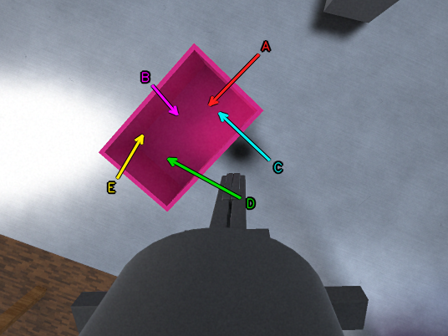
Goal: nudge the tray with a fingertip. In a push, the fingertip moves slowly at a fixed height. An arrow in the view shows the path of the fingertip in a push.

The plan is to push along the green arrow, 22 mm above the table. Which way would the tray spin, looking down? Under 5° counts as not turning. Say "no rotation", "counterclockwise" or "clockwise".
clockwise
